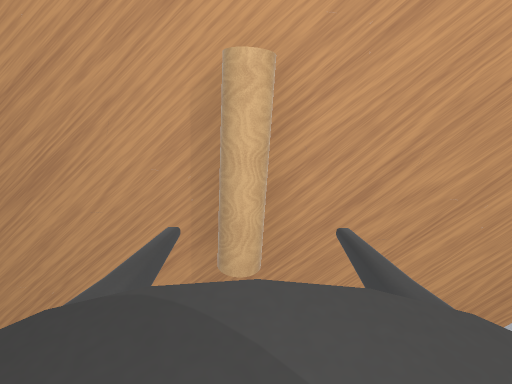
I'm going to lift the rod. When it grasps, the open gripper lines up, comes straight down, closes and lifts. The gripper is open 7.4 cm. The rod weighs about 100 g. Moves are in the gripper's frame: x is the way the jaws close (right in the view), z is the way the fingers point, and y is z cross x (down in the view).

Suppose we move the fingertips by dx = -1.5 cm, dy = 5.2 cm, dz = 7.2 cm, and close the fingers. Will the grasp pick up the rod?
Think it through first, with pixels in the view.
Open fingertips: [192, 254] and [286, 254]
Their height above the table: 3.1 cm
Way in: clear.
The fingers overlap it by 0.6 cm from their tips.
They meet a corner or a slope.
That's too steep for friction to hold.
Answer: No.

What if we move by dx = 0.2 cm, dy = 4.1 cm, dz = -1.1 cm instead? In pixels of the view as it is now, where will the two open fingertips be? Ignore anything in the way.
[185, 319] and [340, 320]

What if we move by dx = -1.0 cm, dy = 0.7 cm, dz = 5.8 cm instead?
[190, 205] and [296, 206]

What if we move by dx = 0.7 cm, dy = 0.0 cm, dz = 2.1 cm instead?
[203, 215] and [337, 216]

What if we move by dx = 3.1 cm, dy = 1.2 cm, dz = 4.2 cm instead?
[248, 222] and [364, 223]

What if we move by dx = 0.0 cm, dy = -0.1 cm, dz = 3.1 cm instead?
[195, 207] and [321, 208]

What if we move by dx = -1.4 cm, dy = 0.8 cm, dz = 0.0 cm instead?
[152, 246] and [305, 247]

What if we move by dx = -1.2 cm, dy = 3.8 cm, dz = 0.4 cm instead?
[166, 294] and [305, 295]

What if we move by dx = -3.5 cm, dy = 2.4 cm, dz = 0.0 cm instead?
[113, 274] and [260, 276]
